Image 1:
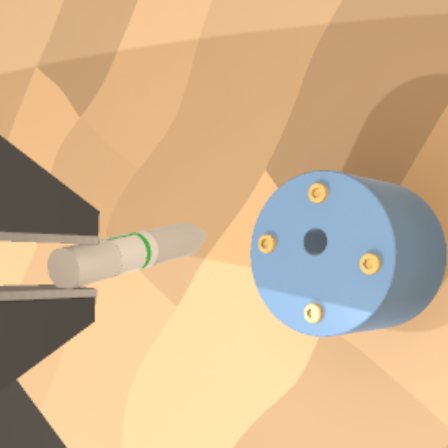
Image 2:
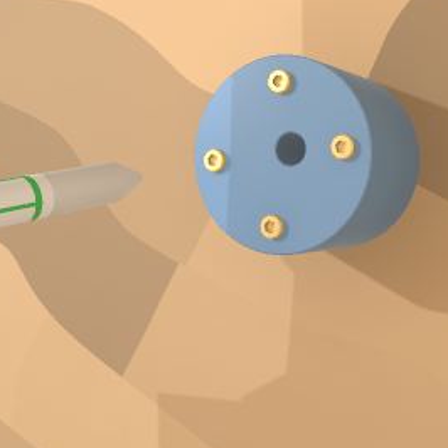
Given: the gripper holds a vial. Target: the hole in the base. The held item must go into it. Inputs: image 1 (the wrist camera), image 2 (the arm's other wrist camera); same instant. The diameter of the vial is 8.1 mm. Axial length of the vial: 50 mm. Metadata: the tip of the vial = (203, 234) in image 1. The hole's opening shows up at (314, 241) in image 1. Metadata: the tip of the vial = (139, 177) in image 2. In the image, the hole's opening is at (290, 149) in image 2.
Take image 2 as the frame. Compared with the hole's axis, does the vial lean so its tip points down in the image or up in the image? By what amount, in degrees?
Up, 10°
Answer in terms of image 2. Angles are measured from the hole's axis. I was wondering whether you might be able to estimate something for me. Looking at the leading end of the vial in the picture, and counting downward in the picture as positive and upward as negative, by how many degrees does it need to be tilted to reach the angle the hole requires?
+10°
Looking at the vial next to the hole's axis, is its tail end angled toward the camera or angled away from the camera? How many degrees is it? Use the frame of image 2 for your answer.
Away, 8°
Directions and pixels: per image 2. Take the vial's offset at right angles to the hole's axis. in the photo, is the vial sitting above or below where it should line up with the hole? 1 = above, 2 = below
2
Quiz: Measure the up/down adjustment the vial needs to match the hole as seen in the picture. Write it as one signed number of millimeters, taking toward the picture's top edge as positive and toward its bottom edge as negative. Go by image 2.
+9 mm
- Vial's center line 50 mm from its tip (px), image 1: (64, 268)
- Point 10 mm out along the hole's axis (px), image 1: (298, 240)
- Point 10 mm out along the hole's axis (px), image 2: (273, 147)
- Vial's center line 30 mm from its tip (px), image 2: (18, 200)
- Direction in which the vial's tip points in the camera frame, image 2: [0.75, -0.14, 0.65]
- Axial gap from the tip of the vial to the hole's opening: 0.069 m
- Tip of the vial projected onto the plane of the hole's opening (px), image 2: (292, 183)
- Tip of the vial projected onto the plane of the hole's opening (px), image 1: (339, 242)
